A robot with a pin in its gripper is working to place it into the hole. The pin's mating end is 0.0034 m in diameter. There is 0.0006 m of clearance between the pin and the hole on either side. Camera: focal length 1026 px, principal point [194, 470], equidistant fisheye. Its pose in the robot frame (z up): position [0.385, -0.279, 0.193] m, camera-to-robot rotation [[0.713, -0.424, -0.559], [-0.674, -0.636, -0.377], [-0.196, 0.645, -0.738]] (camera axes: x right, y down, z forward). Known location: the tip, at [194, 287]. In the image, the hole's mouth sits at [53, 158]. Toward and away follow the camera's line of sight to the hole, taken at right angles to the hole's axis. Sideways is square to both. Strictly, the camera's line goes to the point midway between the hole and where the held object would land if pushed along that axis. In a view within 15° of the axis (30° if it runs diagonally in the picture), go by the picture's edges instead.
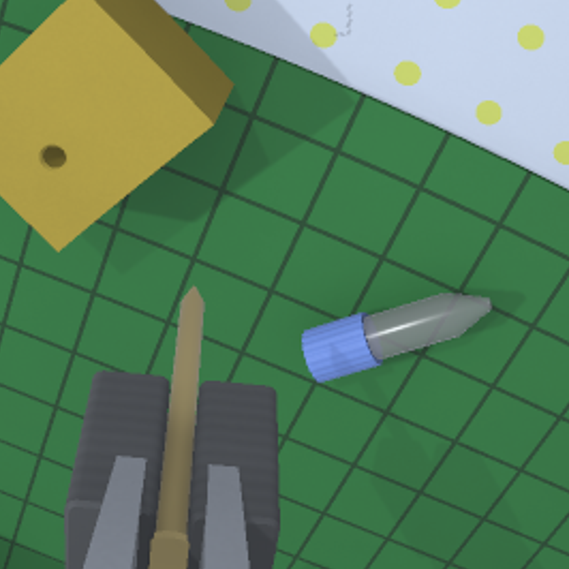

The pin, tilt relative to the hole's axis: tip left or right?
left
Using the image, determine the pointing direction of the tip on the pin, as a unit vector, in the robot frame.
[-0.12, 0.09, -0.99]
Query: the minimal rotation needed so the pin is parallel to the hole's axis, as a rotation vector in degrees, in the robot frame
[-5, -7, 0]
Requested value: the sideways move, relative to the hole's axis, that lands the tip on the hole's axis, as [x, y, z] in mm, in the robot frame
[-24.6, 25.1, 0.0]
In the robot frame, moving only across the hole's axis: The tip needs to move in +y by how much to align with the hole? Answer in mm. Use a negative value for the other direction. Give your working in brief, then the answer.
Move right ≈ -31.3 mm, along [0.30, -0.95, 0.00]
Move away from the camera ≈ 15.8 mm, along [-0.95, -0.30, 0.00]
y: -31.3 × -0.95 + 15.8 × -0.3 = 25.0 mm
Answer: 25.0
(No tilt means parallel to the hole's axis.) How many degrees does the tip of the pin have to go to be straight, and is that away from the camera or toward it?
5°, toward the camera
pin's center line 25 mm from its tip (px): [185, 382]
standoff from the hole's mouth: 40.1 mm
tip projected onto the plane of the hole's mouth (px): [237, 178]
